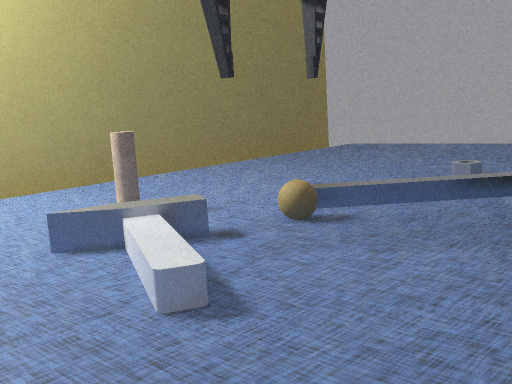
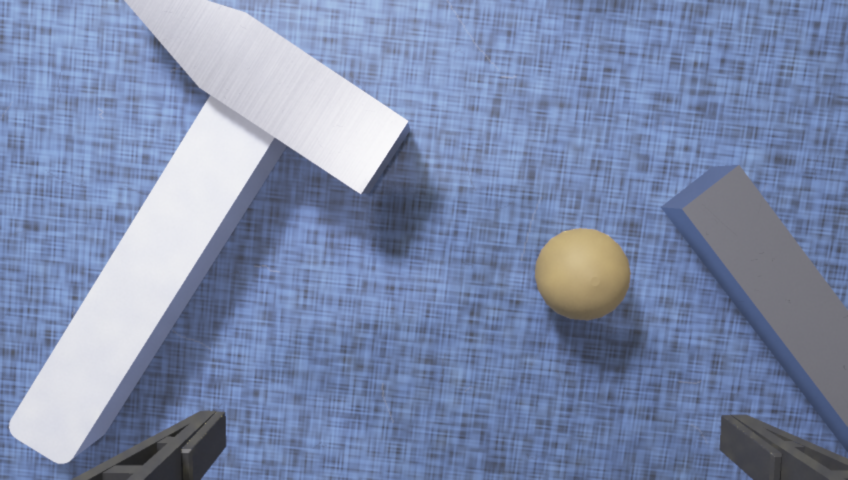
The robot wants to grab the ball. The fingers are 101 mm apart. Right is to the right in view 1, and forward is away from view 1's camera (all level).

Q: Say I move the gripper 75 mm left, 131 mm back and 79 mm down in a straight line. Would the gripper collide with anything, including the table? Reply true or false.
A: false
